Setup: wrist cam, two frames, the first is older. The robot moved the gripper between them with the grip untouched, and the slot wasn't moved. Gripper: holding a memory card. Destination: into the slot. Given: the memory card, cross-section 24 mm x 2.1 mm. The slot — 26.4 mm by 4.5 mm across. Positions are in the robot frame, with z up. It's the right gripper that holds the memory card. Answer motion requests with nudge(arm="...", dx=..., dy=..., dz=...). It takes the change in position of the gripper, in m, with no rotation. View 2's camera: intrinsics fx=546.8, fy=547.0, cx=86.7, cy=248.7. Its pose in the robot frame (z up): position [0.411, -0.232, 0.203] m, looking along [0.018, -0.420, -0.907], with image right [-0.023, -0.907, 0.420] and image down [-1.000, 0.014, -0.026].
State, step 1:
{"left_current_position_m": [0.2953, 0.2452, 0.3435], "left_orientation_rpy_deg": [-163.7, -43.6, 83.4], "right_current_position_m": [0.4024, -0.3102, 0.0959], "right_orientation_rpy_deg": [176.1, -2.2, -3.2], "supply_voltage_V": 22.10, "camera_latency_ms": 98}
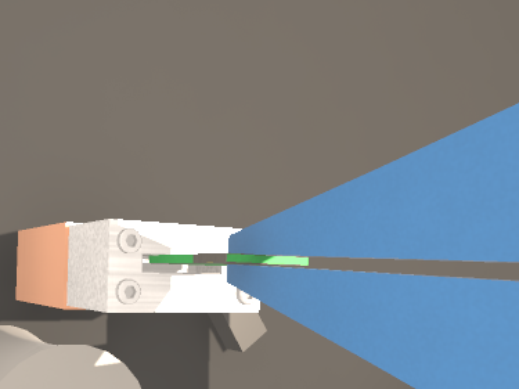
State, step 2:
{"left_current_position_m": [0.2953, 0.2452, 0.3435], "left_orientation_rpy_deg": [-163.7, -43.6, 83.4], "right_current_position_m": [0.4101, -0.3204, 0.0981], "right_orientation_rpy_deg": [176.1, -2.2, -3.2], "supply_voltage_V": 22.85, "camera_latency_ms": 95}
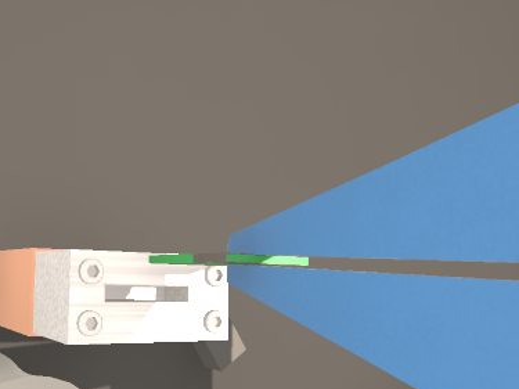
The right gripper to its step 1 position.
nudge(arm="right", dx=-0.0077, dy=0.0102, dz=-0.0022)
